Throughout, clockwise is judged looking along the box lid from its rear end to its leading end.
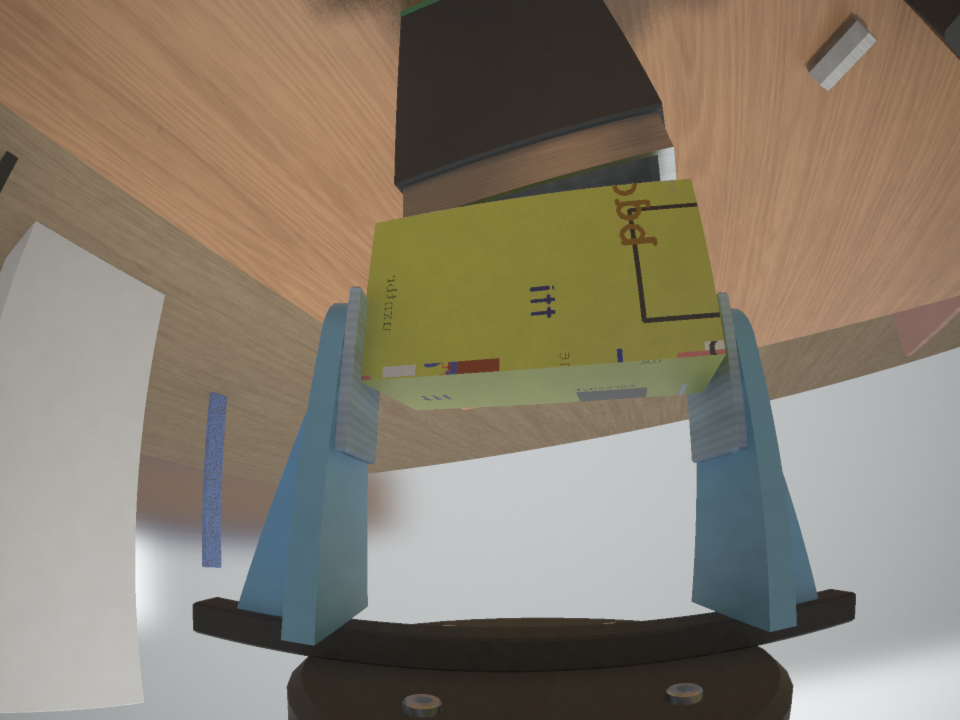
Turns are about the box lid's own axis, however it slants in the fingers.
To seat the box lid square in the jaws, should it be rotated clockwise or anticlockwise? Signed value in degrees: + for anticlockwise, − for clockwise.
-16
